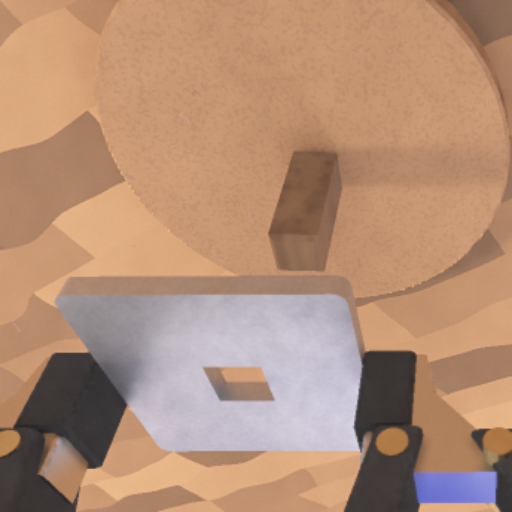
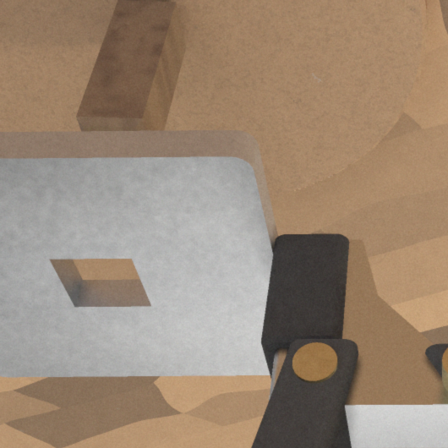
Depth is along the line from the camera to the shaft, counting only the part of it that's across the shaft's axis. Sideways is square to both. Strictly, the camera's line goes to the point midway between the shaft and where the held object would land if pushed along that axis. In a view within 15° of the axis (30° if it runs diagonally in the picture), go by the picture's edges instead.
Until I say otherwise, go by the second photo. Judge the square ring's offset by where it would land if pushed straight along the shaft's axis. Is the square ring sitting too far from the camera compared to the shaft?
No
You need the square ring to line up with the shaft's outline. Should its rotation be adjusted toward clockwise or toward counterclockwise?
It should be adjusted toward clockwise.
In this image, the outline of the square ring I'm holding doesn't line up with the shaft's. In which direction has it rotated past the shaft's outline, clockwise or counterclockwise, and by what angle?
Counterclockwise, 3°.
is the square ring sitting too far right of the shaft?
yes
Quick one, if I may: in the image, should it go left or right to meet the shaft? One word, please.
left
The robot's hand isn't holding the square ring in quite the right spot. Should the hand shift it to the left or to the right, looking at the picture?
It should shift it to the left.
